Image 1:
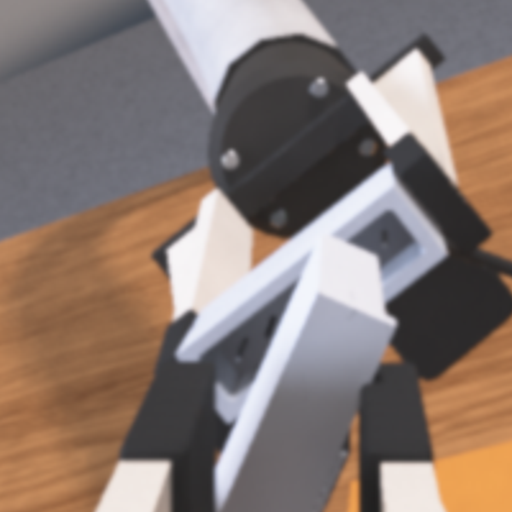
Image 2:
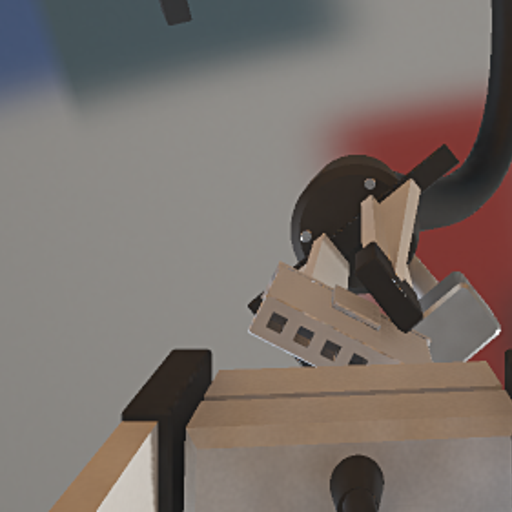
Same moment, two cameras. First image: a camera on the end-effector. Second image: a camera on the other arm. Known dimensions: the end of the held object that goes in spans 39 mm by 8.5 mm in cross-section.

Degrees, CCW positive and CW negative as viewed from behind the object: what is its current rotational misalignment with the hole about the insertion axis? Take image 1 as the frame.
28°
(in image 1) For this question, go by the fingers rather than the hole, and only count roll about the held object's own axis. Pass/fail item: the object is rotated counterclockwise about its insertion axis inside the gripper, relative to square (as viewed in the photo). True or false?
False
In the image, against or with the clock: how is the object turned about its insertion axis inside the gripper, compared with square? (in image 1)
with the clock
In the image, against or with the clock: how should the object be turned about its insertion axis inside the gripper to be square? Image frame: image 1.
against the clock
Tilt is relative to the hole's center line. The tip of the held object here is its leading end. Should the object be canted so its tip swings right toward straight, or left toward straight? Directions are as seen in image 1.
Right
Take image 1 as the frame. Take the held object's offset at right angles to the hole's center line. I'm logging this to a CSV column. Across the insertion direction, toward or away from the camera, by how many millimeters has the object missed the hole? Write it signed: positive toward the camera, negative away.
-2.2
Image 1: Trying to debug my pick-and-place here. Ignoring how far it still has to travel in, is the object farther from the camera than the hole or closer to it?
Farther
